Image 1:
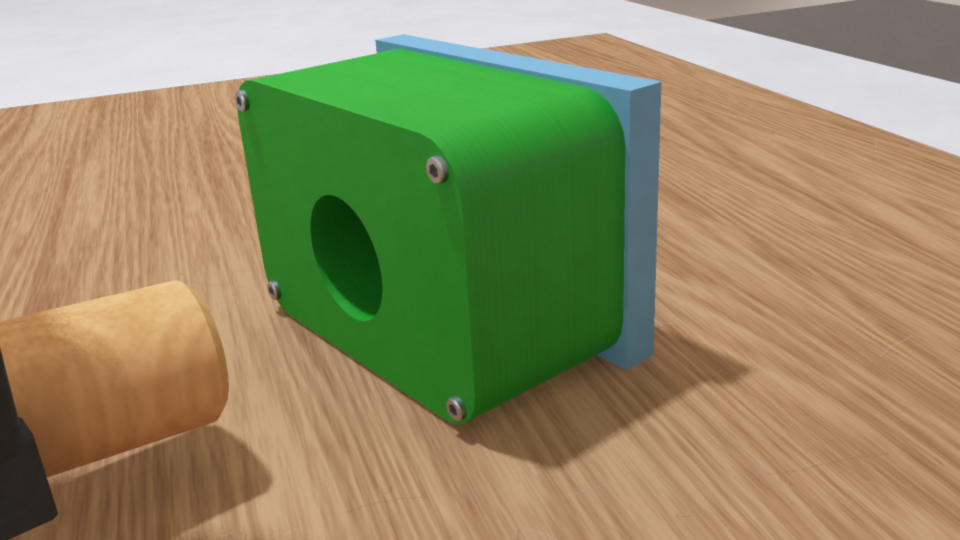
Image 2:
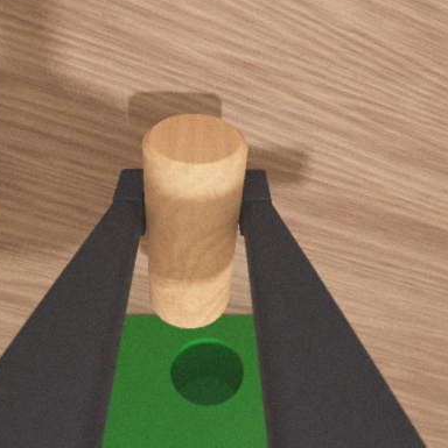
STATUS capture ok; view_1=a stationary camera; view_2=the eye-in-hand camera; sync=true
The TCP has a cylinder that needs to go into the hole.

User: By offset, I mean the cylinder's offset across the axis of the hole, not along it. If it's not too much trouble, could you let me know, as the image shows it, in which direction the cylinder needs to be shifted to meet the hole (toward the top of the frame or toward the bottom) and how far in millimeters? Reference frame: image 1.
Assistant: Toward the top of the frame, 7.4 mm
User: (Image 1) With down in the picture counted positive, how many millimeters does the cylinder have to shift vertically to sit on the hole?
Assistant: -7.4 mm
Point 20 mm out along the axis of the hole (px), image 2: [207, 337]
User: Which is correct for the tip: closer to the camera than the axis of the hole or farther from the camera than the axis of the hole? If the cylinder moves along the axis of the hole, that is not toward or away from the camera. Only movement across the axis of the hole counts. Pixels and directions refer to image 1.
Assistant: Closer
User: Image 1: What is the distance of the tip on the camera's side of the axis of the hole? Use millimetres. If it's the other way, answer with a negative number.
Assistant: 3.5
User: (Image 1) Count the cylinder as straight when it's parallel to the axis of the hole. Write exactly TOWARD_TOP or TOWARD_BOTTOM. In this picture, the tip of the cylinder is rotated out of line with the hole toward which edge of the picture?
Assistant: TOWARD_BOTTOM
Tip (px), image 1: [203, 348]
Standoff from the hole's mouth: 37.0 mm
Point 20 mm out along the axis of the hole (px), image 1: [262, 287]
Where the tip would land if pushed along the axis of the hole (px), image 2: [190, 358]
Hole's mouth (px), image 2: [207, 369]
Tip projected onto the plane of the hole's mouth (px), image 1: [363, 288]
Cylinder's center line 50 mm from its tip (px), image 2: [193, 190]
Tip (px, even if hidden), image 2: [189, 296]
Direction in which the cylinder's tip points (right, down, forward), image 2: [-0.05, 0.80, 0.60]
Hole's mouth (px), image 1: [344, 258]
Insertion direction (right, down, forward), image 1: [0.77, -0.31, 0.56]
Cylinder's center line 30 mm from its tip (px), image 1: [37, 395]
